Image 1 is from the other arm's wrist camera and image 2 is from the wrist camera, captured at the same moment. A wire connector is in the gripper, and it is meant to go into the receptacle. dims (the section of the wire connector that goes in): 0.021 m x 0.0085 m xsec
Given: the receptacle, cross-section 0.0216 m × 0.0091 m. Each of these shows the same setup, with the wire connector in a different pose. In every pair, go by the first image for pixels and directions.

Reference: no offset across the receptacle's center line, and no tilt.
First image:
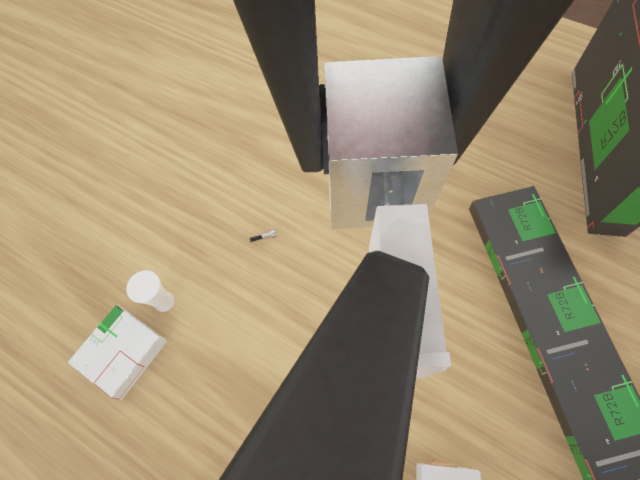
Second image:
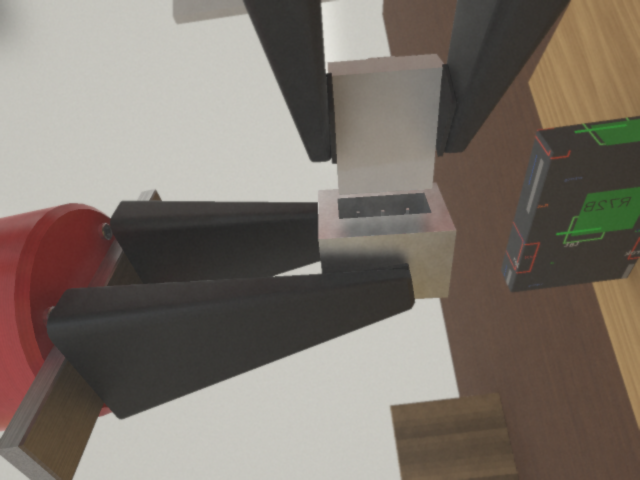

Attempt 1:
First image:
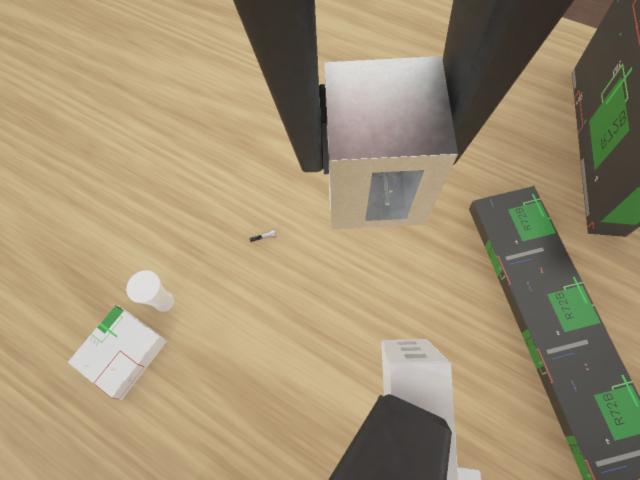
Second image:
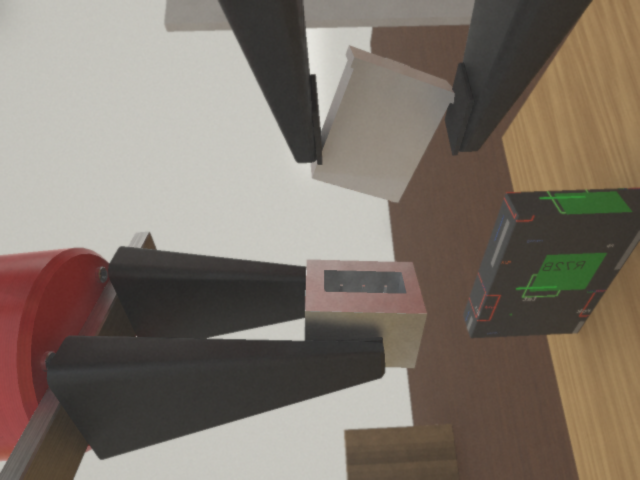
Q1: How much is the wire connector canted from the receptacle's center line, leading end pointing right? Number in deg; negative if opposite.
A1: 3

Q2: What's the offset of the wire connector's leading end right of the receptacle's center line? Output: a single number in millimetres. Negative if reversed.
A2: 0.7

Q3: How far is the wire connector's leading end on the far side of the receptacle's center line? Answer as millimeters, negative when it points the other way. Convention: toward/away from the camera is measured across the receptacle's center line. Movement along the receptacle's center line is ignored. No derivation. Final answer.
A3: -5.3

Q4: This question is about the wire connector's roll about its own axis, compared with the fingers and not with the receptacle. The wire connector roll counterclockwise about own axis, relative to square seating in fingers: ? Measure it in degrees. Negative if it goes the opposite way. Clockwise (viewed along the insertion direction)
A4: 3
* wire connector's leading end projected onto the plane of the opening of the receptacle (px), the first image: (393, 185)
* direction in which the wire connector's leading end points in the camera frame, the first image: [-0.04, -1.00, 0.06]

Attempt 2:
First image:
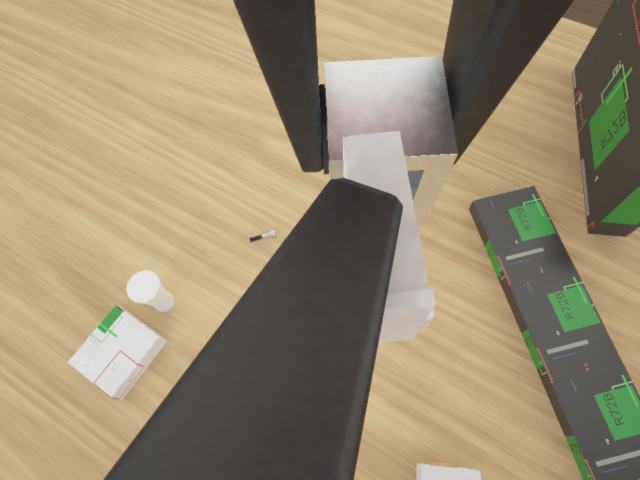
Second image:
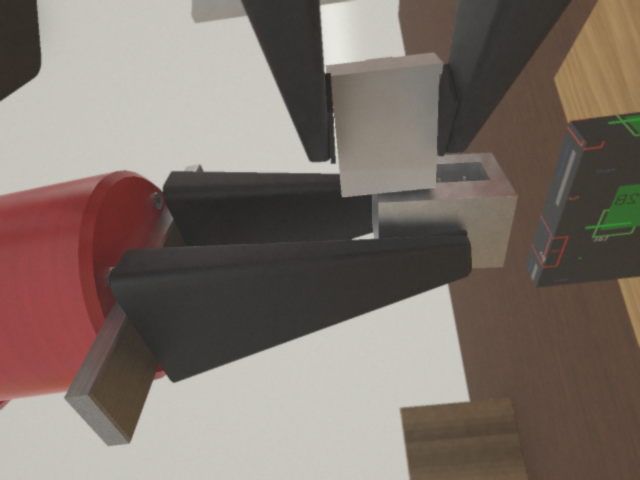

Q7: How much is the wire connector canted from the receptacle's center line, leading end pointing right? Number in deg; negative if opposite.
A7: -3

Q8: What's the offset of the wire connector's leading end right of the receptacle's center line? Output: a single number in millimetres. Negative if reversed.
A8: -3.6

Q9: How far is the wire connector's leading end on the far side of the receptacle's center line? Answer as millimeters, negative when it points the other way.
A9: -13.9

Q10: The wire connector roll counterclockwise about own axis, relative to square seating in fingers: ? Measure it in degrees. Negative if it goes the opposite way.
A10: 0
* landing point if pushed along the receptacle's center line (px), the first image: (368, 165)
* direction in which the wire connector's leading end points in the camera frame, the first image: [-0.09, -0.92, 0.39]

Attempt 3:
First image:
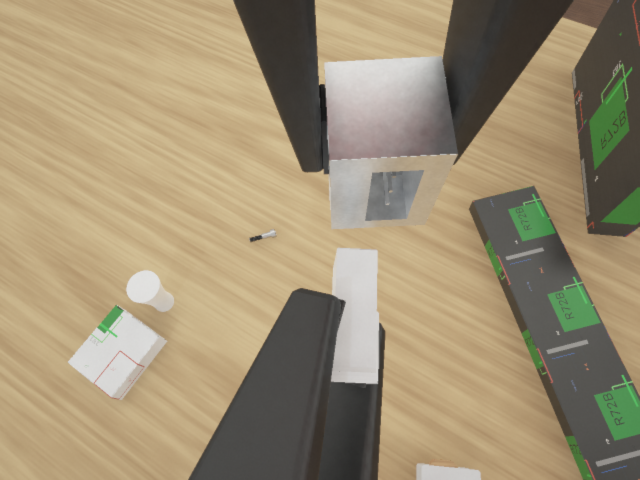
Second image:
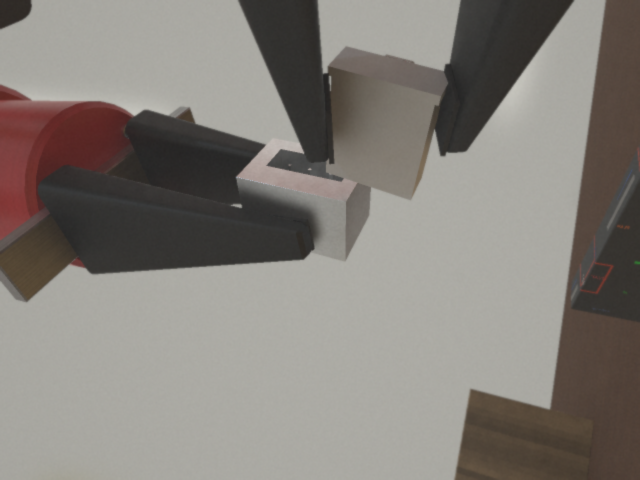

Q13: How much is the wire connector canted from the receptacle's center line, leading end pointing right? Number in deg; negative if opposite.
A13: 6

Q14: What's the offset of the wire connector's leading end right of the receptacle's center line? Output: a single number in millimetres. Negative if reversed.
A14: -9.1

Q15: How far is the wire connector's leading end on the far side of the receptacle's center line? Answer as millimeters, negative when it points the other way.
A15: 19.0

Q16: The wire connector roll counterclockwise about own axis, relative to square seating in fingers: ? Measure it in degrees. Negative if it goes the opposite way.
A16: -26
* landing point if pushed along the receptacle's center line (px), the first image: (351, 236)
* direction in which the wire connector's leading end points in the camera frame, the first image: [0.05, -0.97, 0.26]
